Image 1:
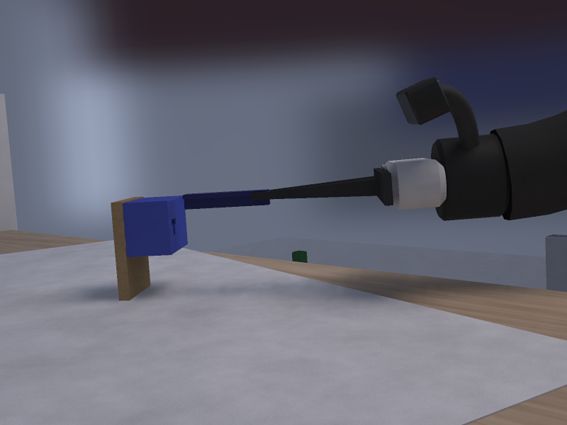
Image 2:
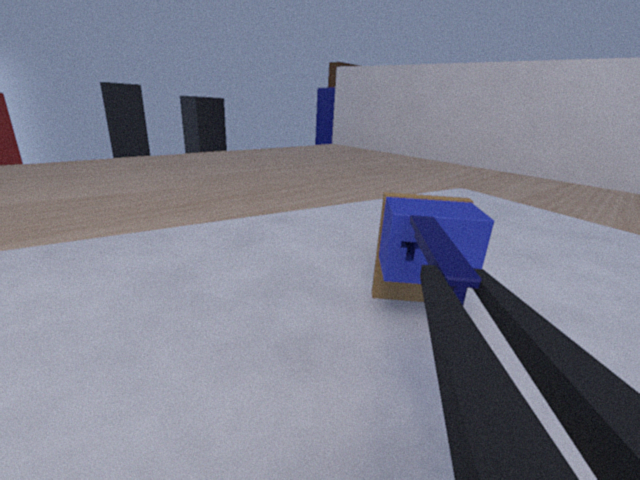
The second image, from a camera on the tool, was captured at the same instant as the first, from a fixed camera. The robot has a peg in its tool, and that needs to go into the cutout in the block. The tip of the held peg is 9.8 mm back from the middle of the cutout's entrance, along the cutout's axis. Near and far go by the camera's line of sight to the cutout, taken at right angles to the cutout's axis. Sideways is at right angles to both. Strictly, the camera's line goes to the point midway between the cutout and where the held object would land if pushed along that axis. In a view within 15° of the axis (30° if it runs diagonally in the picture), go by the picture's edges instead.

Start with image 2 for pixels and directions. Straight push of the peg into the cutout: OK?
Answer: No. Shift the peg 10.3 mm left and 15.9 mm away from the camera. Then push it straight in.
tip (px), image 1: (184, 201)
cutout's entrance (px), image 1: (173, 226)
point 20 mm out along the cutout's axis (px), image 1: (199, 225)
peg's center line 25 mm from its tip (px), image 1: (216, 200)
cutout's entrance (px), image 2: (410, 251)
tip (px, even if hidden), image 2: (419, 226)
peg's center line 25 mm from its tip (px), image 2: (431, 245)
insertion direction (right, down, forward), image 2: [0.06, -0.37, 0.93]
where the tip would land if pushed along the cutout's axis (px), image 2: (416, 219)
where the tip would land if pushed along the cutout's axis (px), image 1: (172, 202)

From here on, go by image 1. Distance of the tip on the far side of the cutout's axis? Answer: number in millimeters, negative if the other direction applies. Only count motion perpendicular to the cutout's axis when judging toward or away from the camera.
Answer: -1.6

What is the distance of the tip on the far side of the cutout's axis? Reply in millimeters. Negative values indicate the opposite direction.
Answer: -1.6
